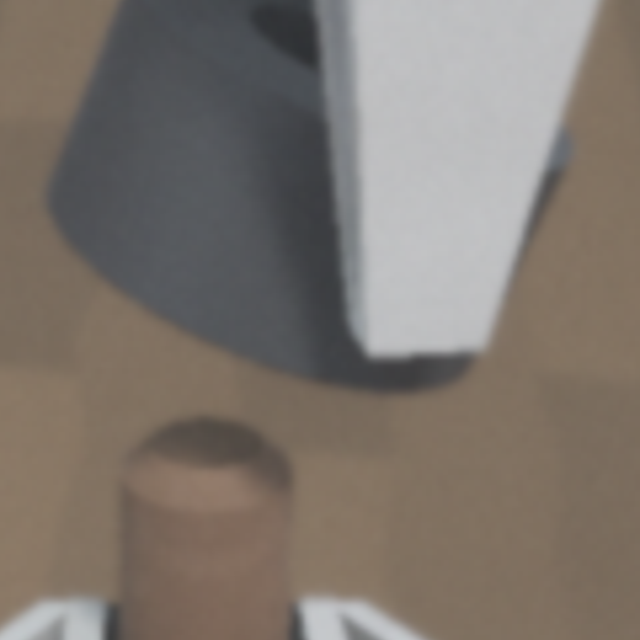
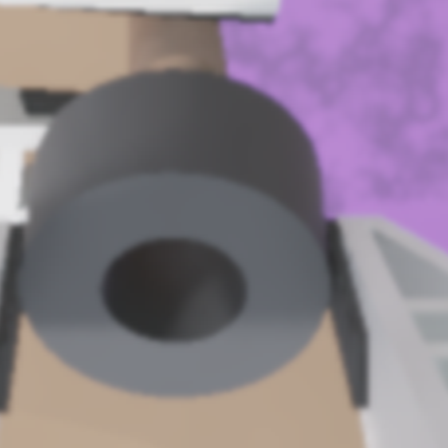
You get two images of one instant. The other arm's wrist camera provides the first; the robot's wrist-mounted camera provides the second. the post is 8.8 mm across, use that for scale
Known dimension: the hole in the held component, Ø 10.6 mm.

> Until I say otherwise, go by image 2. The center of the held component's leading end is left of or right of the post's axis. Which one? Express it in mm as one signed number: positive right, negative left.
-0.8
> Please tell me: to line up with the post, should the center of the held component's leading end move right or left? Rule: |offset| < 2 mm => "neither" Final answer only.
neither
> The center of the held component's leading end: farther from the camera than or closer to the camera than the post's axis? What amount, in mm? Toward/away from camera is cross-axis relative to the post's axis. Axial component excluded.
farther, 2.4 mm
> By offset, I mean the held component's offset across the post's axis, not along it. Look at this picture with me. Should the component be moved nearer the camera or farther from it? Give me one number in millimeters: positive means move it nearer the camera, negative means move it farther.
+2.4 mm
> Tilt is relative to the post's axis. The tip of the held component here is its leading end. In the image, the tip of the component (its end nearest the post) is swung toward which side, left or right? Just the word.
right
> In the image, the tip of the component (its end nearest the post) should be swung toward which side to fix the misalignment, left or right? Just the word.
left
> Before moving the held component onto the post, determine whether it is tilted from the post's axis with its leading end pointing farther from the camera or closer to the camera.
closer
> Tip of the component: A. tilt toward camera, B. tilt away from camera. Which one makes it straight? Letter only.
B
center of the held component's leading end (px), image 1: [258, 274]
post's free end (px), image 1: [206, 442]
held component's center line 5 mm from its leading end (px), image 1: [298, 184]
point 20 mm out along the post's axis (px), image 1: [210, 64]
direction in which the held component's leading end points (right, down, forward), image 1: [-0.36, 0.85, 0.39]
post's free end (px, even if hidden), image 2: [181, 112]
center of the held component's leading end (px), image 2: [176, 181]
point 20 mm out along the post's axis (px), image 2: [187, 201]
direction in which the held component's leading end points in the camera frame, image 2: [0.03, -0.61, 0.79]
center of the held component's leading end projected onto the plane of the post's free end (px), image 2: [173, 141]
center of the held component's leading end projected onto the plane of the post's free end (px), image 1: [255, 445]
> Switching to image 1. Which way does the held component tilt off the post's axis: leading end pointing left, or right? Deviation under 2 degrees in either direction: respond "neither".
left
